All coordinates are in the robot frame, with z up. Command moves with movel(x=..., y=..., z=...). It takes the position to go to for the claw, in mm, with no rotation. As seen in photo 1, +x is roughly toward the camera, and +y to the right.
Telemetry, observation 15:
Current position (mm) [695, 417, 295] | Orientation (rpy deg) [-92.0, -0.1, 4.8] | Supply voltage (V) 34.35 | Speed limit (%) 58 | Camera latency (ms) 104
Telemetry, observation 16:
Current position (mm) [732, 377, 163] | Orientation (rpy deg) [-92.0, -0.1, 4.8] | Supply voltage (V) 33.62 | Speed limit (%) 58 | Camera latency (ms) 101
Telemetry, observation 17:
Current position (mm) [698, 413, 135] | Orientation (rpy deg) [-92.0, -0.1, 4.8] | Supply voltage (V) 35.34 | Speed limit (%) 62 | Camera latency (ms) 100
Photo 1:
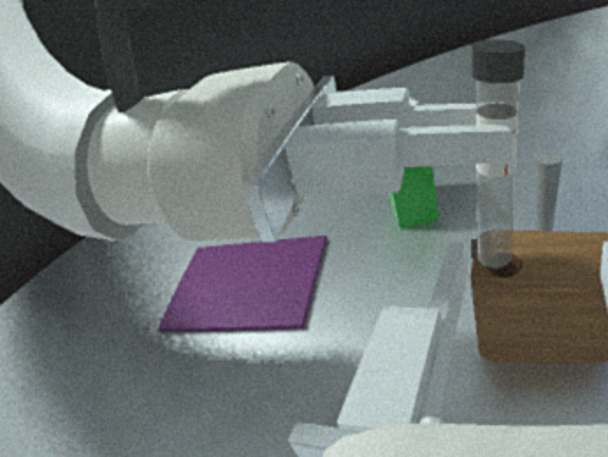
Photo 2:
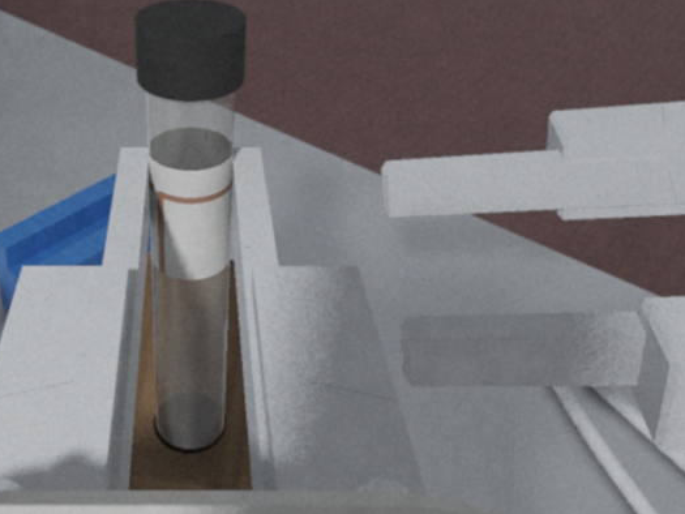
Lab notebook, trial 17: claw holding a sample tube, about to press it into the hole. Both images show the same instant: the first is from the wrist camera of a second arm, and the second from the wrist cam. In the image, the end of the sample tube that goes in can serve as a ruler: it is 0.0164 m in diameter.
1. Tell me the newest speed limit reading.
62%
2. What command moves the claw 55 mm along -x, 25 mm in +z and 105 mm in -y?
movel(x=643, y=308, z=160)
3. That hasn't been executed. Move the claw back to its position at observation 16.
movel(x=732, y=377, z=163)
